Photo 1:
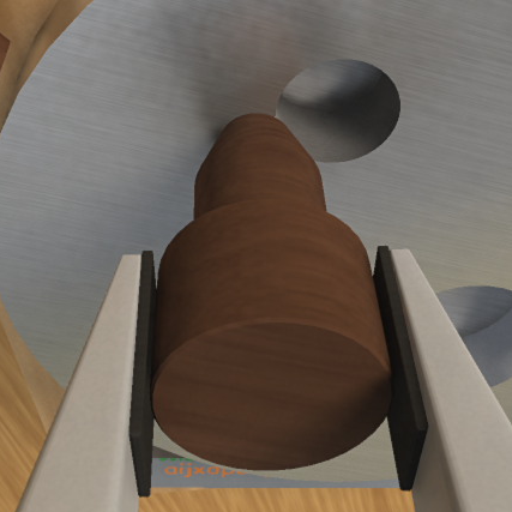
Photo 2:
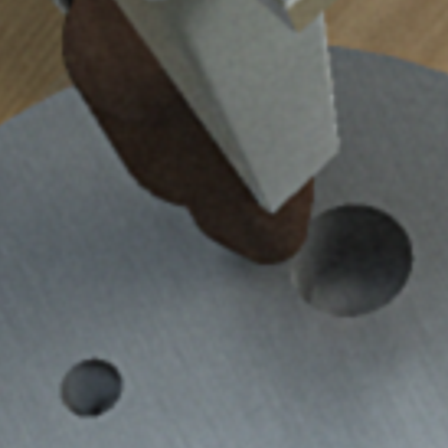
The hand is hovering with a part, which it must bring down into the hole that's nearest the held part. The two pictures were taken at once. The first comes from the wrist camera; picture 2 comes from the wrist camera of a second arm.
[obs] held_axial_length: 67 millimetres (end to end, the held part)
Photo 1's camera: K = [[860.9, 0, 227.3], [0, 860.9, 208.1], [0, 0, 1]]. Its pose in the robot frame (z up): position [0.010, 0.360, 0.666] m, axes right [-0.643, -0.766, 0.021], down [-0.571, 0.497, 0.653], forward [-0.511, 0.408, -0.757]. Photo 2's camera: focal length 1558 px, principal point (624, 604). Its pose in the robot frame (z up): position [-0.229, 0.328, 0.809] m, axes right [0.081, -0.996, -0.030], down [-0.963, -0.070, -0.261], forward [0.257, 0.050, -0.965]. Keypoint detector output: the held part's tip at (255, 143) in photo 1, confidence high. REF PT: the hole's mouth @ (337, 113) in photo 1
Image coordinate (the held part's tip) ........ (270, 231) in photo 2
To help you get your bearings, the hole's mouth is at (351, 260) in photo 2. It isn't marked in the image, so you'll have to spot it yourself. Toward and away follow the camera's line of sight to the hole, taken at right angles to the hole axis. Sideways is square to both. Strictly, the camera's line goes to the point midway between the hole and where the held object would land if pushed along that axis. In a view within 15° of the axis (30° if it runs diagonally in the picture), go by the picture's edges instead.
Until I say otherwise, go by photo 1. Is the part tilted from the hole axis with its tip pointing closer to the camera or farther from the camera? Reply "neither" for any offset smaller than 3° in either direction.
neither
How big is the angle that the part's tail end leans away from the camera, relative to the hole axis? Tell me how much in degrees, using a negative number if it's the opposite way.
-1
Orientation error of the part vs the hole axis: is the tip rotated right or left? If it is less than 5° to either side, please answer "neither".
neither
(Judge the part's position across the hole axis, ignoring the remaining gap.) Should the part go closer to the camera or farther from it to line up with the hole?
Closer
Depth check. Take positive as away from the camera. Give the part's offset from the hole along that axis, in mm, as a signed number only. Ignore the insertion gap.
+4.4
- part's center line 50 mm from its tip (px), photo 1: (266, 321)
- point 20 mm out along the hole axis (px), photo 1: (350, 174)
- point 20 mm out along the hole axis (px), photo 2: (330, 211)
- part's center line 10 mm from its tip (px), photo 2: (258, 206)
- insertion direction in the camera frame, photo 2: [0.03, 0.26, 0.96]
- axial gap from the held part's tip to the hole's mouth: 0.02 cm
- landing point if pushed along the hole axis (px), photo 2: (270, 232)
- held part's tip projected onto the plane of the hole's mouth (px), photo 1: (255, 142)
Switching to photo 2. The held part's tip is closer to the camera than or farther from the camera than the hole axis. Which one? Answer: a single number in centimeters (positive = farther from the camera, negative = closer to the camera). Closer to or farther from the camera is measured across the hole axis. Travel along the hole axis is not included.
+1.33
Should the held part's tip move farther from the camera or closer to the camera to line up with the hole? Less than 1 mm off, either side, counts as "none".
closer
